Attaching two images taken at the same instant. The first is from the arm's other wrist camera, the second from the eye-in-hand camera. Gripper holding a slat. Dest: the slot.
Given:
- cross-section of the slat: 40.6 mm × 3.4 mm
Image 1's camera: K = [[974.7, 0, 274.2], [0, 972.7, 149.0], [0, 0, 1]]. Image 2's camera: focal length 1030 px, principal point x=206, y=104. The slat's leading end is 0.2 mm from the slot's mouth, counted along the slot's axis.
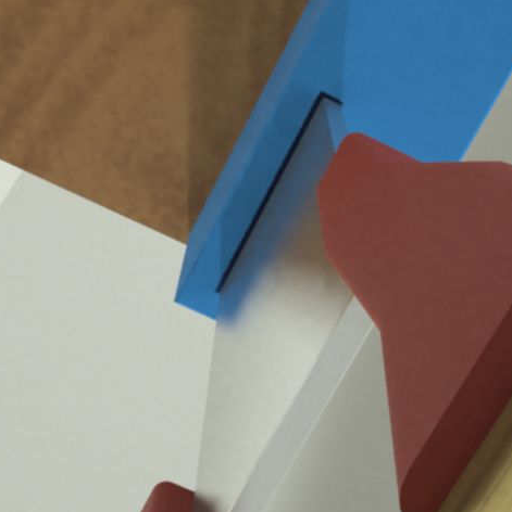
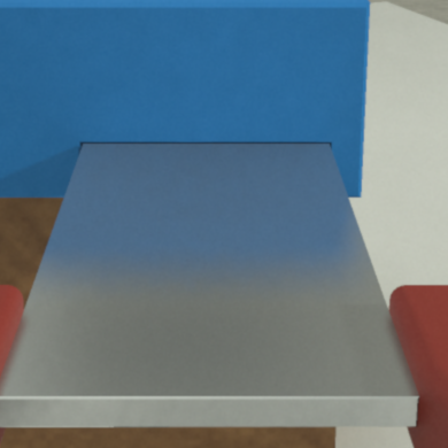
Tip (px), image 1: x=278, y=201
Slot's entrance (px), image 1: x=277, y=199
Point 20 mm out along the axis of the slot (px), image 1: x=277, y=242
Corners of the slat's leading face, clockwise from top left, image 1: x=323, y=96, x=341, y=105, x=236, y=300, x=219, y=292
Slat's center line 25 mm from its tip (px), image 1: x=279, y=257
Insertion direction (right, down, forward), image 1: [0.00, -0.29, 0.96]
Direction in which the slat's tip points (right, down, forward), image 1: [0.00, -0.29, 0.96]
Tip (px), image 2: x=206, y=153
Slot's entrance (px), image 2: x=205, y=155
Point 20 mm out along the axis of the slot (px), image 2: x=205, y=200
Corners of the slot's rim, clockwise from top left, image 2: x=79, y=142, x=330, y=142, x=330, y=167, x=80, y=167
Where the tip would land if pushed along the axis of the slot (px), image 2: x=206, y=152
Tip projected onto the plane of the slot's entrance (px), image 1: x=278, y=201
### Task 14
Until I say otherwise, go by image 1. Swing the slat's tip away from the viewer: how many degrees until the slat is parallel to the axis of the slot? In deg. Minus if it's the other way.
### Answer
0
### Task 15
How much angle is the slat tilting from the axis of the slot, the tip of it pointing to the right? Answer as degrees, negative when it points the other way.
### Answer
0
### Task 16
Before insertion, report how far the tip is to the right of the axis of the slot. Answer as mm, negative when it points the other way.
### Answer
0.3
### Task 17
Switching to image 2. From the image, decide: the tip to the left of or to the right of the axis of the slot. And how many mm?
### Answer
0.2 mm right
